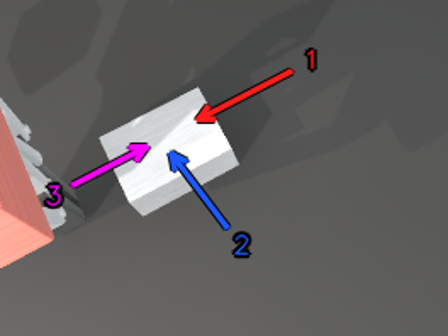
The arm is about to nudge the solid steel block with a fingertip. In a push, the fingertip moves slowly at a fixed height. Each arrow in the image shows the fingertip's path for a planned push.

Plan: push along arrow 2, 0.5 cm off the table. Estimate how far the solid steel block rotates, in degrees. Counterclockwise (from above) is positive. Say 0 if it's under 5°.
0
